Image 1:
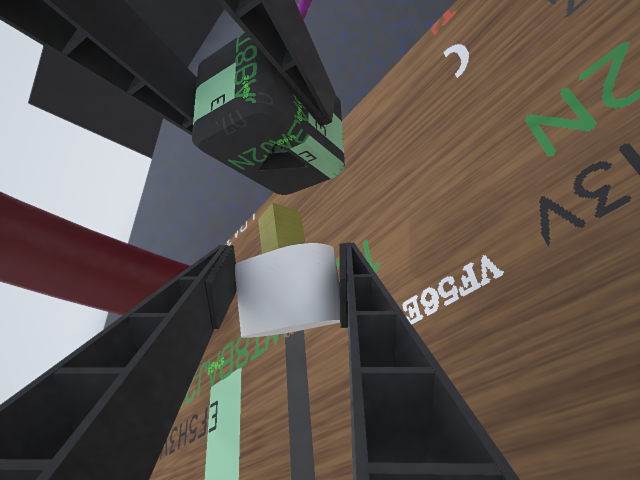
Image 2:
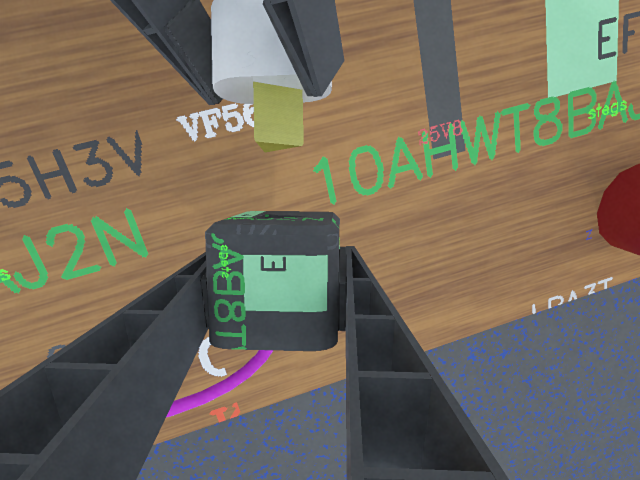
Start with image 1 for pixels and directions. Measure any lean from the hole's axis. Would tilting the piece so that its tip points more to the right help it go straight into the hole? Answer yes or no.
yes

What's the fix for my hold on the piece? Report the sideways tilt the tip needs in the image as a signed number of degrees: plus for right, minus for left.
7°

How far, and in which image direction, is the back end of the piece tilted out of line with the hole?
7° to the right

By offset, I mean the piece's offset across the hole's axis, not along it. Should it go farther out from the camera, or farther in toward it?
Farther out from the camera, 2.1 mm.

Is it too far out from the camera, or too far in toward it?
Too far in toward the camera, 2.1 mm.

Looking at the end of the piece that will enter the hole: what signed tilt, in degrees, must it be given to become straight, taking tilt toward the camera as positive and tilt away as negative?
-5°

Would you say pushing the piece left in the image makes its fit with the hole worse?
Yes
